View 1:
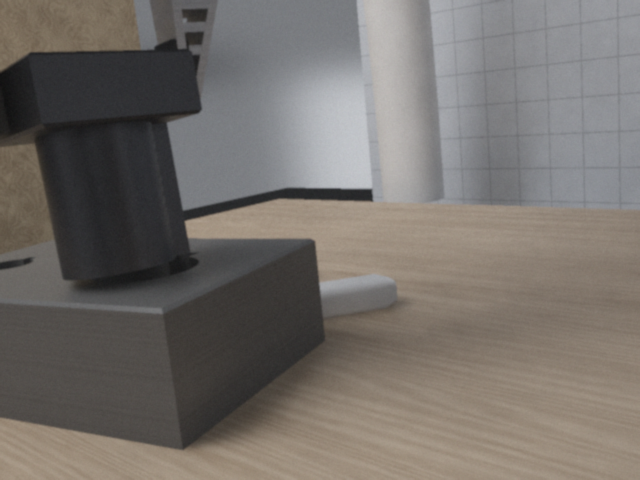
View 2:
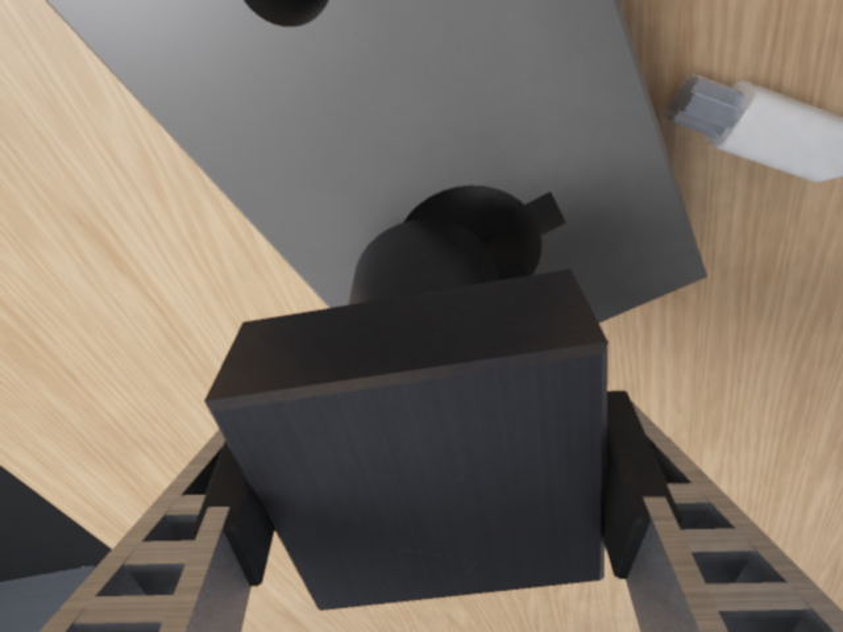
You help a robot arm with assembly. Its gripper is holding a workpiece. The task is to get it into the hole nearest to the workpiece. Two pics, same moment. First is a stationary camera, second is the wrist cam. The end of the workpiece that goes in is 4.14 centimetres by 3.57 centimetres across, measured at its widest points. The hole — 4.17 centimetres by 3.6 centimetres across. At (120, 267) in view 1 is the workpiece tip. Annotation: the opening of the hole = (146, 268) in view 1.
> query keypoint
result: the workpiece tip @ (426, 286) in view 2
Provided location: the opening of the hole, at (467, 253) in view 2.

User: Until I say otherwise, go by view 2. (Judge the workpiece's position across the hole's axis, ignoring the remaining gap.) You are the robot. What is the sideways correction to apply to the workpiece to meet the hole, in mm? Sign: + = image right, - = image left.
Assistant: +11 mm

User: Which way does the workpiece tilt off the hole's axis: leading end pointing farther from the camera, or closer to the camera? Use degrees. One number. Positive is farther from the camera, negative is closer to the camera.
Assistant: 5.6

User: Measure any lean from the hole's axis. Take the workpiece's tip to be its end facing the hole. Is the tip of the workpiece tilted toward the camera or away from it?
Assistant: away

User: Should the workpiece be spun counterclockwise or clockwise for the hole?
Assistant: Counterclockwise

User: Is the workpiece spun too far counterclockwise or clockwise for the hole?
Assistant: Clockwise

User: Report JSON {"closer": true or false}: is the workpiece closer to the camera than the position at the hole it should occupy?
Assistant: {"closer": false}

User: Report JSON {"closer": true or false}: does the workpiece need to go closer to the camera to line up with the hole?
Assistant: {"closer": true}
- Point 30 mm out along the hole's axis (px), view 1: (132, 181)
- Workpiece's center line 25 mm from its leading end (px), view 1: (105, 190)
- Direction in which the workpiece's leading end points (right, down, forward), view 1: [0.16, 0.98, 0.12]
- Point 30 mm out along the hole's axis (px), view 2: (481, 334)
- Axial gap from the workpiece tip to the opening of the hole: 4 mm
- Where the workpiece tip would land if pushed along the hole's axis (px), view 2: (425, 278)
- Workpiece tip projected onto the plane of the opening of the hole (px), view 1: (122, 278)

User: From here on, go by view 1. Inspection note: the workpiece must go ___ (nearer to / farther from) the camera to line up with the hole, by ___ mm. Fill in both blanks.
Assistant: Farther from, 10 mm

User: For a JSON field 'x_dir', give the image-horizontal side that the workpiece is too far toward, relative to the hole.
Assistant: left

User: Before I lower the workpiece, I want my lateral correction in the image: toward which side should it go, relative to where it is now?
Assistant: The right.
